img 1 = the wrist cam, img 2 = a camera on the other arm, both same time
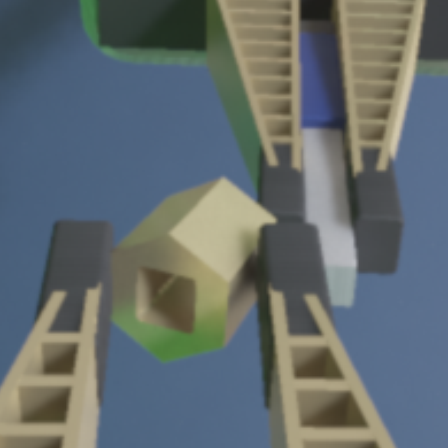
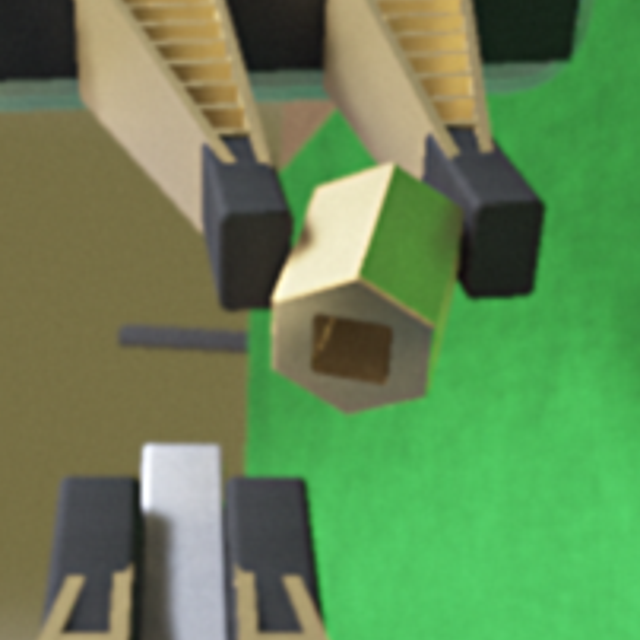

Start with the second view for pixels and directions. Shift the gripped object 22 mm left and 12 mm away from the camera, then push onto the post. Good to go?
Not yet. Tilt the gripped object's tail end 18° left and 8° away from the camera, pivoting on its leading end. Then make that move, and slide it straight on.
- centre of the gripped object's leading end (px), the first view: (219, 236)
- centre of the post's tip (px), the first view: (329, 285)
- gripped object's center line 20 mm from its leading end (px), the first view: (176, 287)
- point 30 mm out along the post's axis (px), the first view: (336, 401)
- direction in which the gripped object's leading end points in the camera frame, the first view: [0.38, -0.33, 0.86]
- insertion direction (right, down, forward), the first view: [0.09, -0.51, 0.85]
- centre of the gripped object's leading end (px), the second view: (351, 349)
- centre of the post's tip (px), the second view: (183, 476)
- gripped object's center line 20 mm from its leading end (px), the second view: (381, 254)
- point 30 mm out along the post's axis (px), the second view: (183, 348)
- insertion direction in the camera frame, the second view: [0.00, 0.55, -0.83]
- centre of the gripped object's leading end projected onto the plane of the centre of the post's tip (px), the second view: (356, 378)
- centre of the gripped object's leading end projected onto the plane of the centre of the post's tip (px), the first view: (221, 215)
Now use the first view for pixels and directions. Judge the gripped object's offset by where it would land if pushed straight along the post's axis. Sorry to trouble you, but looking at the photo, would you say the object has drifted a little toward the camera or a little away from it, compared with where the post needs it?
toward
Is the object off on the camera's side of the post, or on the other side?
the camera's side
